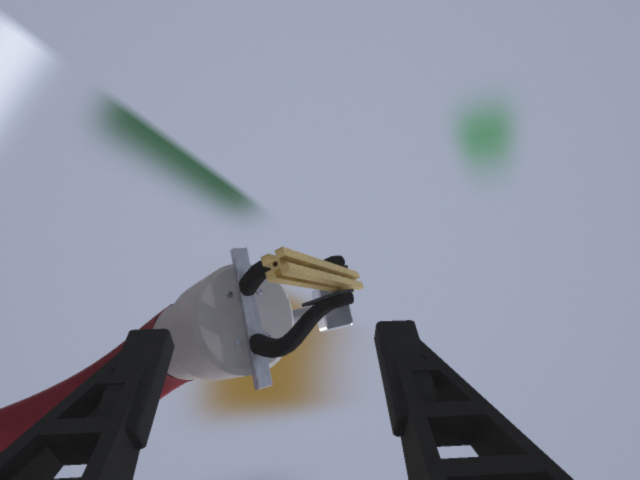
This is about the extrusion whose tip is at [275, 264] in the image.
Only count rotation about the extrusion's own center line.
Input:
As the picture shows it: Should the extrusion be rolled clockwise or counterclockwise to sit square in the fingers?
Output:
clockwise

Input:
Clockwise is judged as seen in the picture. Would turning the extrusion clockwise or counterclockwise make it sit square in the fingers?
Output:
clockwise
